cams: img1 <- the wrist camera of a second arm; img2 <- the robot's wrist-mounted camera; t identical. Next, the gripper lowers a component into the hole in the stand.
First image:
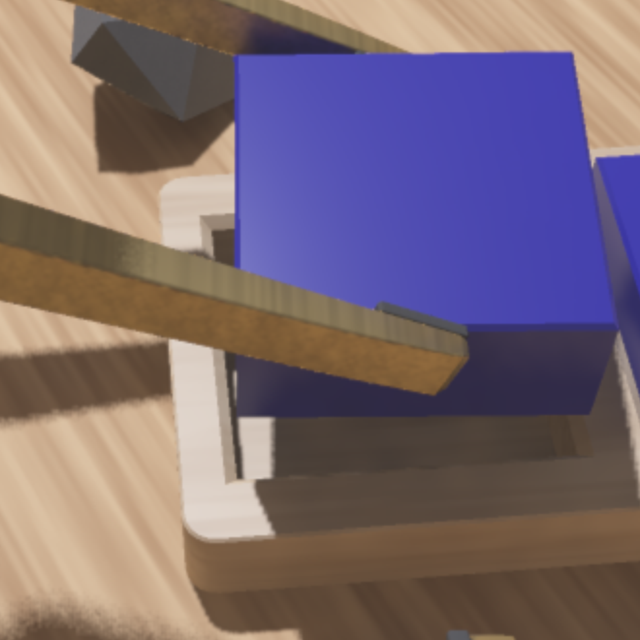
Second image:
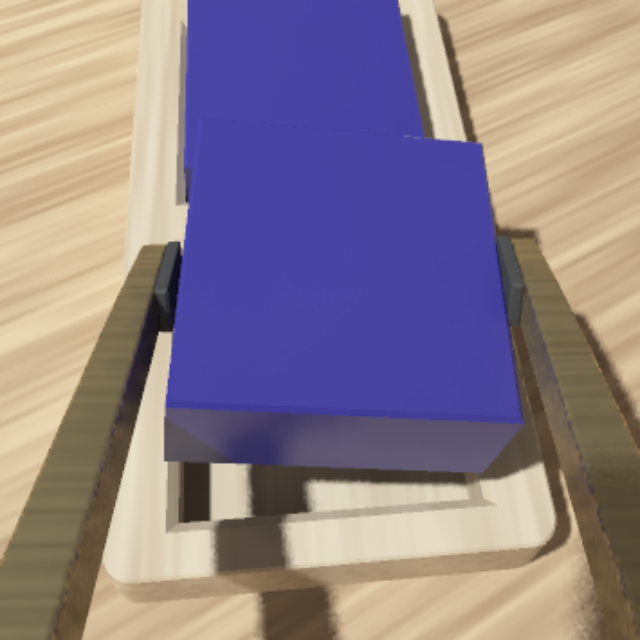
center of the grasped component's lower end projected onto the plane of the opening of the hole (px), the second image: [322, 350]
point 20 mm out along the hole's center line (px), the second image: [327, 313]
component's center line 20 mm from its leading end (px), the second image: [342, 267]
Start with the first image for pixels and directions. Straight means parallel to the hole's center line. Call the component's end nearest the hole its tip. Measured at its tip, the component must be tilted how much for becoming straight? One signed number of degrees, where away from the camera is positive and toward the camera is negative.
-5°
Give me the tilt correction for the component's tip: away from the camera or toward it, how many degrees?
Toward the camera, 5°
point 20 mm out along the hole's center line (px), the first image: [392, 248]
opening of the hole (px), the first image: [384, 328]
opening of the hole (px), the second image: [321, 360]
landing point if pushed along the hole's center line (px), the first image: [396, 328]
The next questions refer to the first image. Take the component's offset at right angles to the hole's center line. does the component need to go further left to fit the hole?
yes
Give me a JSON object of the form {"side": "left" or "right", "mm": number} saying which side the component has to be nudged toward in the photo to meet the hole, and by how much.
{"side": "left", "mm": 2}
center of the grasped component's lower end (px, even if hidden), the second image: [325, 320]
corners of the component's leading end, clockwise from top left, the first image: [240, 156], [545, 153], [583, 413], [242, 416]
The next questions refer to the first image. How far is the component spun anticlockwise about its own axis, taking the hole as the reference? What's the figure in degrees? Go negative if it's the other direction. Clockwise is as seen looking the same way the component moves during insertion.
-5
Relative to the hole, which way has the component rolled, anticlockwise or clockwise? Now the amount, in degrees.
clockwise, 5 degrees
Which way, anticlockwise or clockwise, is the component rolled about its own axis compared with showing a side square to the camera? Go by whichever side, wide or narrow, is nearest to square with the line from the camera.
anticlockwise
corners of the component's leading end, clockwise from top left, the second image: [197, 194], [448, 213], [476, 469], [168, 458]
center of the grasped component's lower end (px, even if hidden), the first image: [401, 277]
